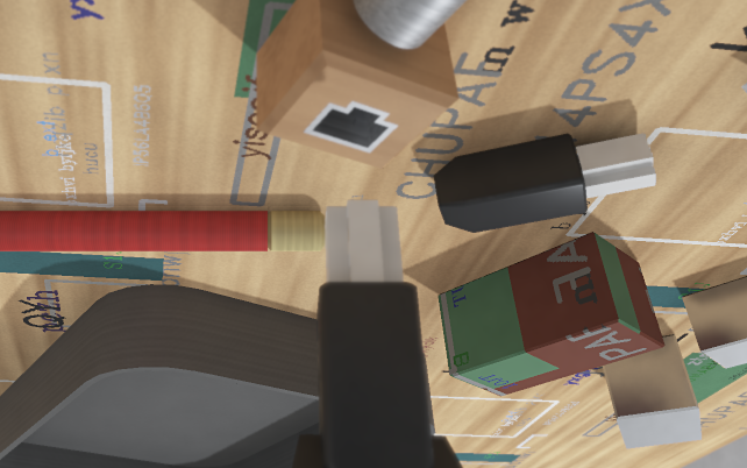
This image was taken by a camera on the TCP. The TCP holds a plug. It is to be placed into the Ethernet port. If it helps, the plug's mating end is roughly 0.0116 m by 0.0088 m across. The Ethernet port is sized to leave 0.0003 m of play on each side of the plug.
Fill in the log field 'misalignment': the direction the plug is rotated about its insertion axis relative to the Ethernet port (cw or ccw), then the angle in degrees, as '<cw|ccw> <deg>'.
ccw 28
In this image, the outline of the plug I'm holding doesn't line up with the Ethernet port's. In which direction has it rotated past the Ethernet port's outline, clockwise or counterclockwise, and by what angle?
Counterclockwise, 28°.
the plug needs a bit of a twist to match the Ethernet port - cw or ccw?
cw
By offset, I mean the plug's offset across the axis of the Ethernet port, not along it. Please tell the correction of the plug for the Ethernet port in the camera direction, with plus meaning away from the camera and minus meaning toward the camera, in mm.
+1 mm
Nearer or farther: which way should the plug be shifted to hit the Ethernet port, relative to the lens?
Farther
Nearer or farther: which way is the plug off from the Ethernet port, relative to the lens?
Nearer
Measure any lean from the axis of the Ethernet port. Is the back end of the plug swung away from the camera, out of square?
Yes
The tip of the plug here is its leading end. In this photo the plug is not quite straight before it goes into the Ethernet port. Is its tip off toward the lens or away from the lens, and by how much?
Toward the lens, 2°
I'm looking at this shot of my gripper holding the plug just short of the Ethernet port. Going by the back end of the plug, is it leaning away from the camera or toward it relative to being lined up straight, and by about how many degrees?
Away from the camera, 2°
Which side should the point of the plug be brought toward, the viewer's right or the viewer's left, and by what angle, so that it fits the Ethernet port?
The viewer's left, 2°
